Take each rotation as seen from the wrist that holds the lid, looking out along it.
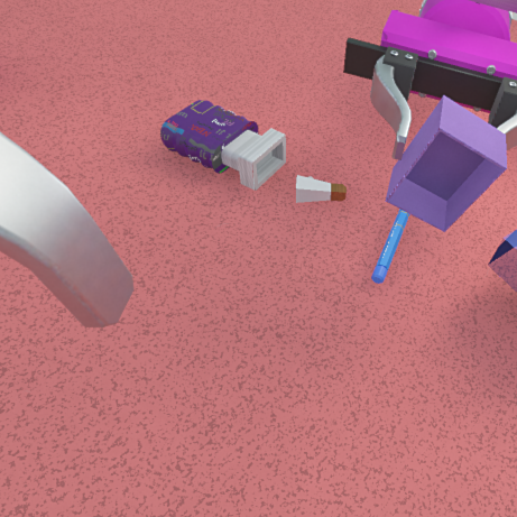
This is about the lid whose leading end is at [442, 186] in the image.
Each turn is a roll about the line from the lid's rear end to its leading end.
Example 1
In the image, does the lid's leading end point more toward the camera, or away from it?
Toward
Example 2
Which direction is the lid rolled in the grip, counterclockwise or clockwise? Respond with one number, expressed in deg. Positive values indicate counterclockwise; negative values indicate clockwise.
18
